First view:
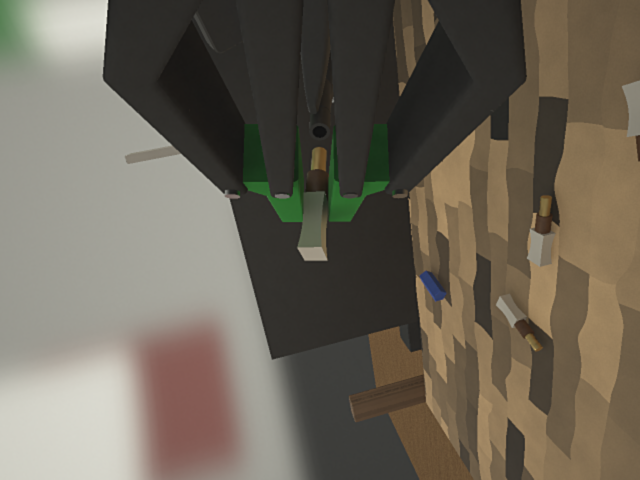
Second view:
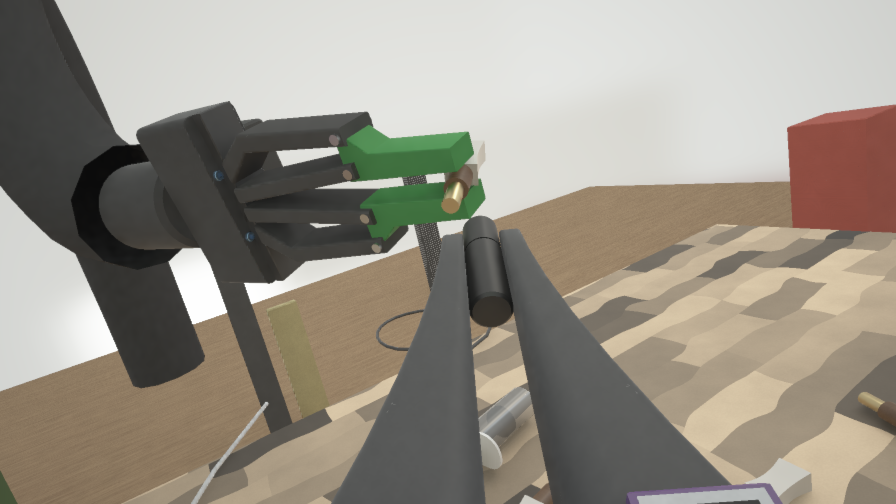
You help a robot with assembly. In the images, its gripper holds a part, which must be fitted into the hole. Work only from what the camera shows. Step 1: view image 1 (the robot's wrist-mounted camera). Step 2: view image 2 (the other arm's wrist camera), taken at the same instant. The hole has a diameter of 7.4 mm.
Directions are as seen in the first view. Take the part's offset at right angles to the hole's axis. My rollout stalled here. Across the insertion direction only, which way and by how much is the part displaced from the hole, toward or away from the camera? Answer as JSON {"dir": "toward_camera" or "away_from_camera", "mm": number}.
{"dir": "toward_camera", "mm": 9.2}
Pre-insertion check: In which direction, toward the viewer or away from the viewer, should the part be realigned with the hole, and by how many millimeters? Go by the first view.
Away from the viewer, 9.2 mm
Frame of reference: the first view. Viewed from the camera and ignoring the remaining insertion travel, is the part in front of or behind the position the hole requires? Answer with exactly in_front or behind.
in_front
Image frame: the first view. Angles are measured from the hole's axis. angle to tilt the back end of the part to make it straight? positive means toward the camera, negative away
+12°
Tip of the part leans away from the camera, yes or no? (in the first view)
No
